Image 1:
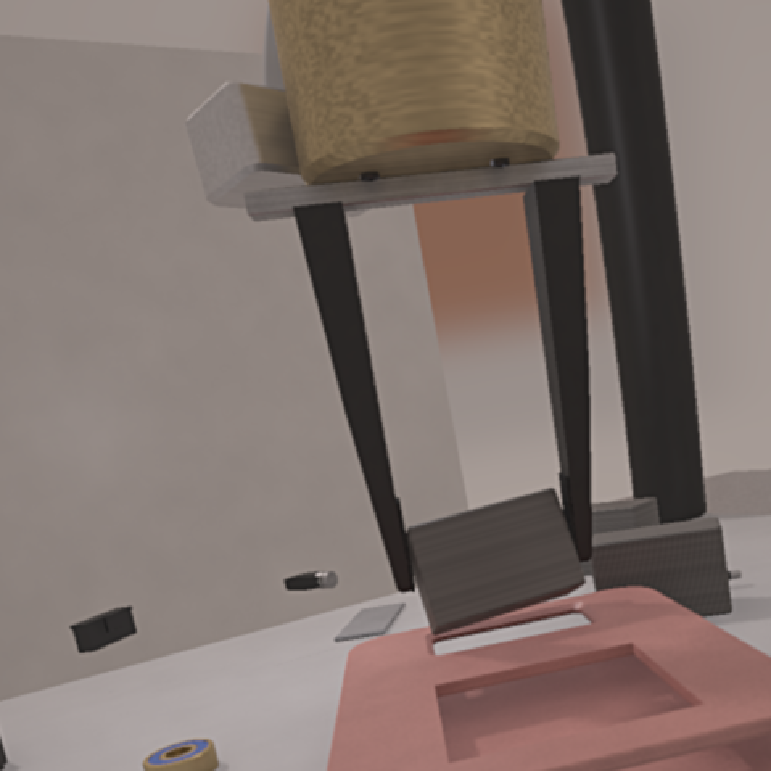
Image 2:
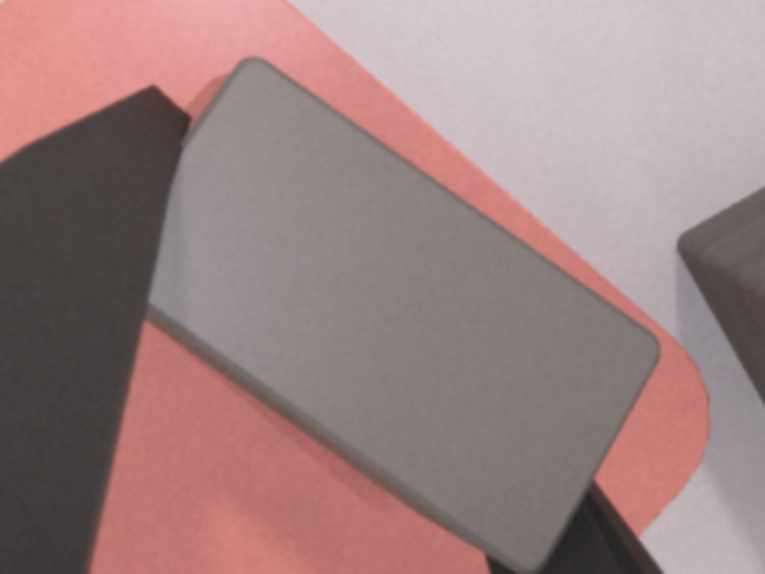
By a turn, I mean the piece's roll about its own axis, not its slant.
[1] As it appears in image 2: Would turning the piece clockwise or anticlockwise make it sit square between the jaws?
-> Clockwise
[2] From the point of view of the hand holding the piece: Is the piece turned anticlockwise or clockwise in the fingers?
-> Anticlockwise
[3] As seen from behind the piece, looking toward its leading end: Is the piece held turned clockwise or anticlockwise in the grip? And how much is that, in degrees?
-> 5° anticlockwise
